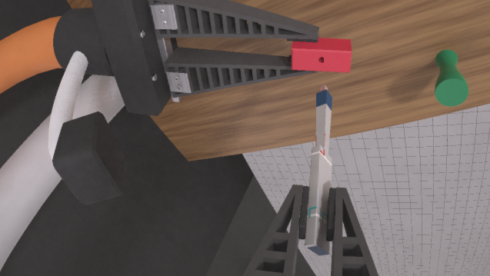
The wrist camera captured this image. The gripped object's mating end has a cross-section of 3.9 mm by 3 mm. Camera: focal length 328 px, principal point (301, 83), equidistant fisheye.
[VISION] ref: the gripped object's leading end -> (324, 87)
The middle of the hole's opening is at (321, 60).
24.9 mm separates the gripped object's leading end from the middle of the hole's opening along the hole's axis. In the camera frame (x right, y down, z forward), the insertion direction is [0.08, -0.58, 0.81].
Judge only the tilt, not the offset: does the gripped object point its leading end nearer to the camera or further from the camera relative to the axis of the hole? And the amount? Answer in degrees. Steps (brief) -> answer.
If it were straight, the gripped object would be seen about 36° from end-on
It's seen about 41° from end-on
Its tail end leans 41 - 36 = 5° further from the camera, so its leading end points nearer to the camera
Answer: nearer, 5°

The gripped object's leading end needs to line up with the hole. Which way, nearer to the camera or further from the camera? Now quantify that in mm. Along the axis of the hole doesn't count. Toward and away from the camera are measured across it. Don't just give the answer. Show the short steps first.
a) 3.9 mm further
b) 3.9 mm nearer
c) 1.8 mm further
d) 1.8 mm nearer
Leading end at (324, 87), hole at (321, 60)
Gap along the axis ≈ 24.9 mm
Pushed straight in, it lands at (325, 62)
Its miss has a component of 2.5 px further from the camera
Scale that way ≈ 1.42 px/mm
Offset = 2.5 / 1.42 = 1.8 mm
Answer: d

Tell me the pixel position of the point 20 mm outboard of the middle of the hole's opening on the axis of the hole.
(320, 78)
